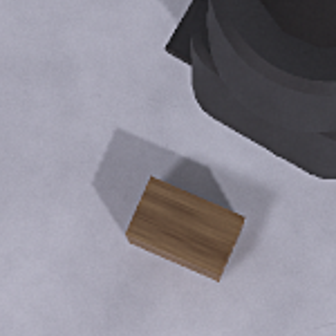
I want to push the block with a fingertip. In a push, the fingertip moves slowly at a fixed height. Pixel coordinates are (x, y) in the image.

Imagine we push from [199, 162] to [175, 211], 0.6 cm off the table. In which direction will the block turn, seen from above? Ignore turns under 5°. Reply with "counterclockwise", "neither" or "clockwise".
counterclockwise
